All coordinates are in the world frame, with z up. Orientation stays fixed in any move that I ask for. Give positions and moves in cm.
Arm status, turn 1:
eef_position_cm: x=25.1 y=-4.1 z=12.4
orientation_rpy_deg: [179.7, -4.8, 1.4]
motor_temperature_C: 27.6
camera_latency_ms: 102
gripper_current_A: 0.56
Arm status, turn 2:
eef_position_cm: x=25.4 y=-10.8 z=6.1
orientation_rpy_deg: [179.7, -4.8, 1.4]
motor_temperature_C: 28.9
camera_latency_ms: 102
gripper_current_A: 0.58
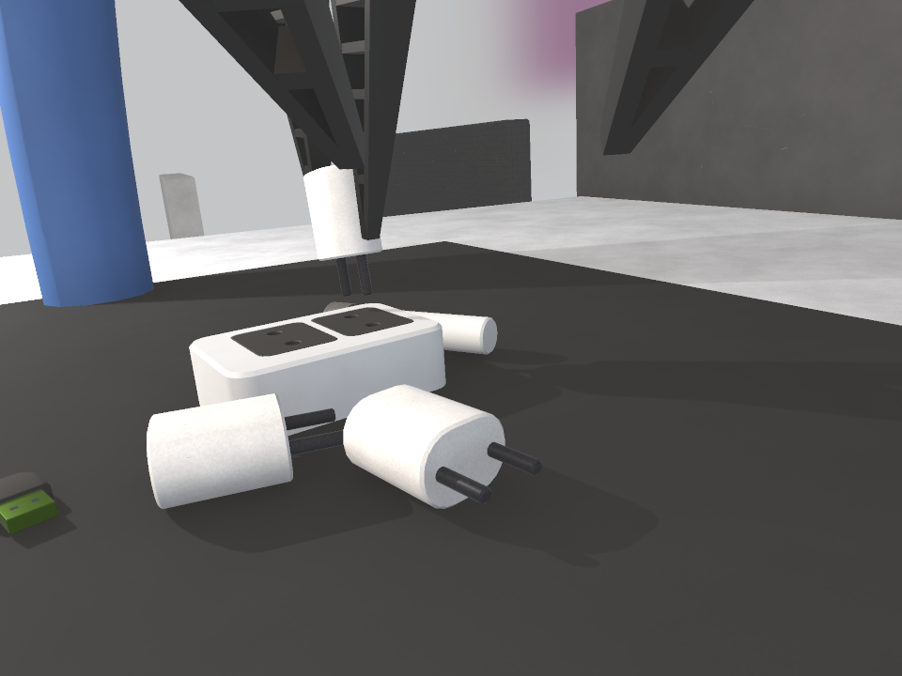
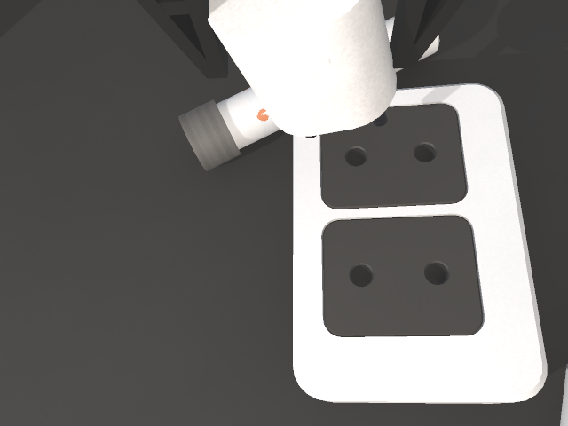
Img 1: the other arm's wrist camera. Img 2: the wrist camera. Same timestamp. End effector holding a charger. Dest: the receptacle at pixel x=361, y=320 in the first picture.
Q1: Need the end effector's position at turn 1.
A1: x=25.1 y=-4.1 z=12.4

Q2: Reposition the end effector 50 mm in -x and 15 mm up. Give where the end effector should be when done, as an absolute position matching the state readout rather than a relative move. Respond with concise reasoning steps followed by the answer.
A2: Now at x=25.4 y=-10.8 z=6.1
Move by x=-5.0 y=0.0 z=1.5
x: 25.4 - 5.0 = 20.4
y: -10.8 + 0.0 = -10.8
z: 6.1 + 1.5 = 7.6
Final answer: x=20.4 y=-10.8 z=7.6

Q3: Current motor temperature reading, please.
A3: 28.9 C
